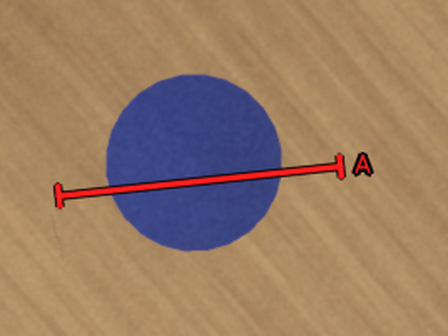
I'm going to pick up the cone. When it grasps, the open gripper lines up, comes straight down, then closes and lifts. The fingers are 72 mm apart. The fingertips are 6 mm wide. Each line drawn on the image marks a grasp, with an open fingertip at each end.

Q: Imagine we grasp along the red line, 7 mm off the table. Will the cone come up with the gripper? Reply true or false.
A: false
